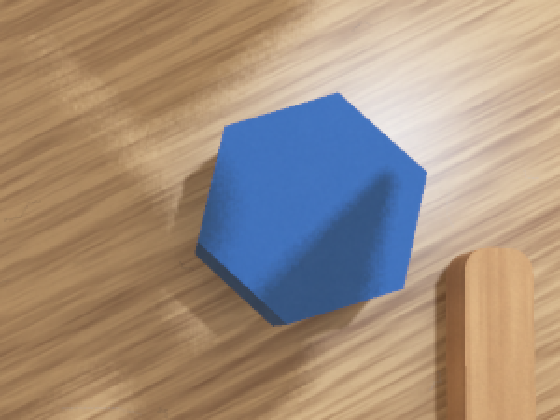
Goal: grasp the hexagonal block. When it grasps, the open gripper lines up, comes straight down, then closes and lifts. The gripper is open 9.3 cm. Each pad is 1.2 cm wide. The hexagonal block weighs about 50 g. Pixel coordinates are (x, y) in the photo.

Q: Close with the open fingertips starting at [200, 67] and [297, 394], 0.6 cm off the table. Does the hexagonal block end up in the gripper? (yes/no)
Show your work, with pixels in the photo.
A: Way in: clear.
The fingers overlap it by 1.8 cm from their tips.
Width at the pads: 5.0 cm
Once gripped, the pads press on it head-on.
Weight: about 50 g
Center of mass: [303, 215], 1.4 cm horizontally from the middle of where it's gripped
The pads can hold that.
Answer: yes
